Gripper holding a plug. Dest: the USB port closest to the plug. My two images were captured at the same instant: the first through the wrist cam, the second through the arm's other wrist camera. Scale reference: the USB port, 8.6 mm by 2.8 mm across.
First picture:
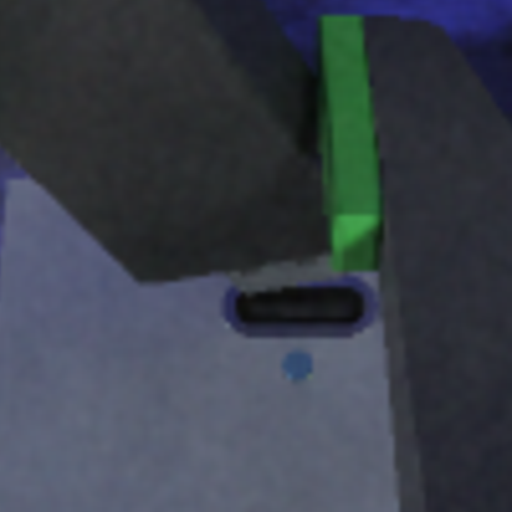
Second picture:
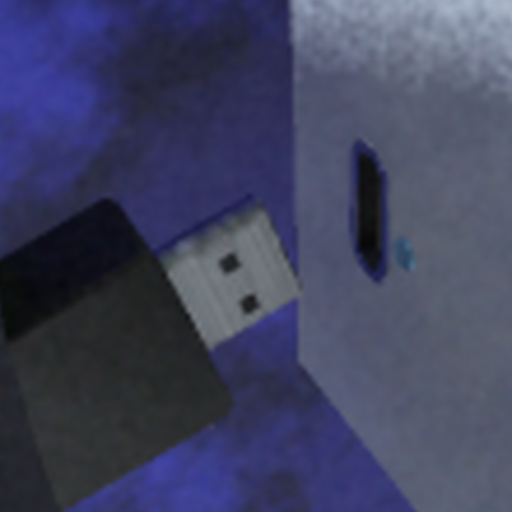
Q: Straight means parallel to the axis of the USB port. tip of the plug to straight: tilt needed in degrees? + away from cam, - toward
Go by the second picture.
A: +14°
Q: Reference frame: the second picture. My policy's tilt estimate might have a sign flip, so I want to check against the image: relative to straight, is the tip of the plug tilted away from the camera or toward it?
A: The tip is tilted toward the camera.
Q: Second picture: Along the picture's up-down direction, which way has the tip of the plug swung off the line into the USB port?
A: Upward
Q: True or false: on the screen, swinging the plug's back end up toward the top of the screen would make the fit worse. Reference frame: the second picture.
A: False
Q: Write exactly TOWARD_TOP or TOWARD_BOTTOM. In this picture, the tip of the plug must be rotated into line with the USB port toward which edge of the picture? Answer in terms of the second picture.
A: TOWARD_BOTTOM
